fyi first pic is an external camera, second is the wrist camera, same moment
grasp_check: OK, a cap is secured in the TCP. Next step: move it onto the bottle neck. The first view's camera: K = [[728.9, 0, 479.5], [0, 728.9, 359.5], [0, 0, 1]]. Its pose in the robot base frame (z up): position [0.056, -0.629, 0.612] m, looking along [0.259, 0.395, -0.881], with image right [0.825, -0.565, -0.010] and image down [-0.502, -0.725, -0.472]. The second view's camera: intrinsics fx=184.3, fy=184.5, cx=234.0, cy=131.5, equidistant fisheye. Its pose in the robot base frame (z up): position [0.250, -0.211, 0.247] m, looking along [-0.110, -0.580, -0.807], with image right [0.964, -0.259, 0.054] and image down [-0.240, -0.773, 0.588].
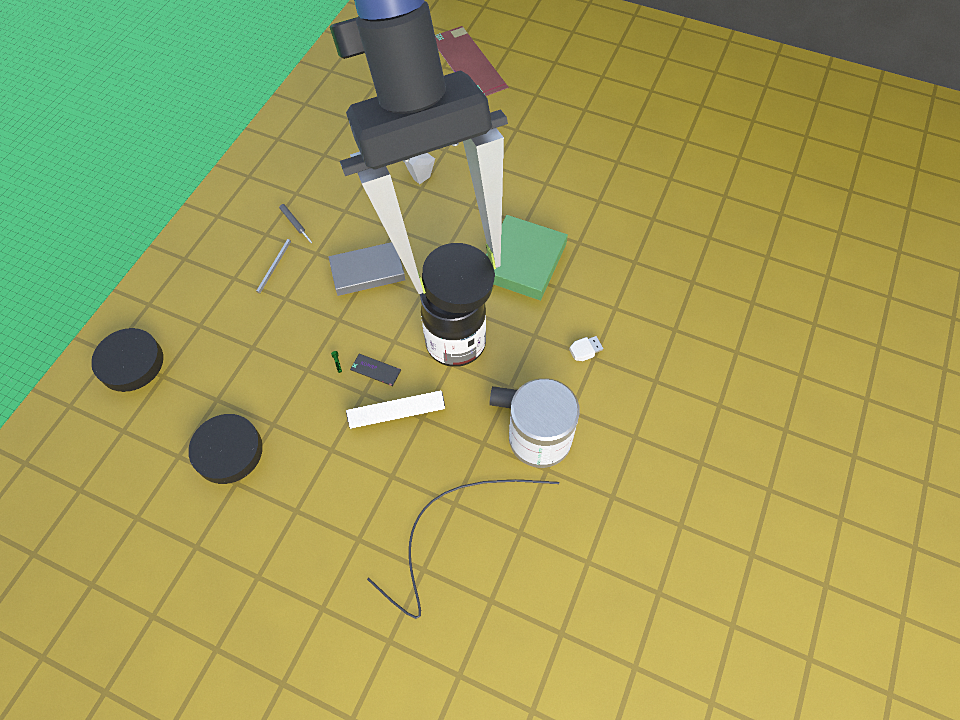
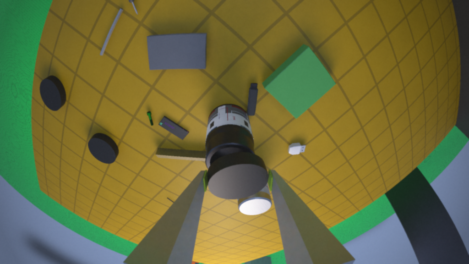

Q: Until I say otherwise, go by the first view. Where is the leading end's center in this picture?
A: (457, 282)
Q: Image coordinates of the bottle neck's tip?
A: (451, 292)
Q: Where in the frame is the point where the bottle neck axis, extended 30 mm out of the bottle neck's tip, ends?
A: (450, 271)
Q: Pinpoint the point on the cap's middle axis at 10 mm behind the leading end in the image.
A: (458, 275)
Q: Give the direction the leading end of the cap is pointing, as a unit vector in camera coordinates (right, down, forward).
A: [-0.10, 0.44, 0.89]
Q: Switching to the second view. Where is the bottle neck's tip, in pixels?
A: (230, 163)
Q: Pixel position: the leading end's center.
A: (236, 172)
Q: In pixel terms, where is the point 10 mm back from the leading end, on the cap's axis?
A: (238, 180)
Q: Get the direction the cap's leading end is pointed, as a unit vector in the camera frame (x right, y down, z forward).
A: [-0.15, -0.63, 0.76]
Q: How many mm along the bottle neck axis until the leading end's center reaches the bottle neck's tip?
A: 12.6 mm
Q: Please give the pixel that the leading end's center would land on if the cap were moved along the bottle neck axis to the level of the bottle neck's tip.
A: (235, 163)
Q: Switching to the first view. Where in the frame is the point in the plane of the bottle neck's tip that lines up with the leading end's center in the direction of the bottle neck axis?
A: (458, 291)
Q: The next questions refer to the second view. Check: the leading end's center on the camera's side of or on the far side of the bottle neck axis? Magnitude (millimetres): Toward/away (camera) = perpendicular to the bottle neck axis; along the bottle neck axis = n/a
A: 0.3 mm to the far side
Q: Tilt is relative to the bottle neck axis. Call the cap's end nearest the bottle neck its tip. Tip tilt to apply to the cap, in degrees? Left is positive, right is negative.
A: -5°
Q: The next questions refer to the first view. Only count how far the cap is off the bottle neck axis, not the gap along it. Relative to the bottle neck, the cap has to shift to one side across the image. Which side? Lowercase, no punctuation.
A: left
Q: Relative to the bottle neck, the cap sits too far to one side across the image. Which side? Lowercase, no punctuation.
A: right
